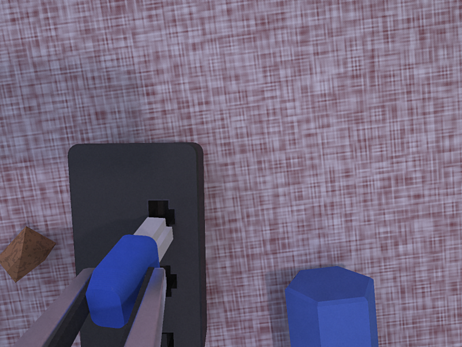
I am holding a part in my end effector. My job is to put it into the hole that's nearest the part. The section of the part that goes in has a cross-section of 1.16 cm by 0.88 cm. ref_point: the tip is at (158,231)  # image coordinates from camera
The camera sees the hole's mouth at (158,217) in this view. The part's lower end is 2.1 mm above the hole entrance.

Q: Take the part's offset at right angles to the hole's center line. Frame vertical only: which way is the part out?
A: Toward the bottom

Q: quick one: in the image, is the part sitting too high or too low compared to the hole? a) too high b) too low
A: b

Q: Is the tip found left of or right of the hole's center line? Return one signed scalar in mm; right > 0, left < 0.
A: 0.1

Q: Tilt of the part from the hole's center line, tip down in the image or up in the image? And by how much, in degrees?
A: up, 15°

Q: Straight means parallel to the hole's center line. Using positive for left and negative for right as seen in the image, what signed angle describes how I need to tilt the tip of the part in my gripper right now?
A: 9°
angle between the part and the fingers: 9°
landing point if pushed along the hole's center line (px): (159,229)
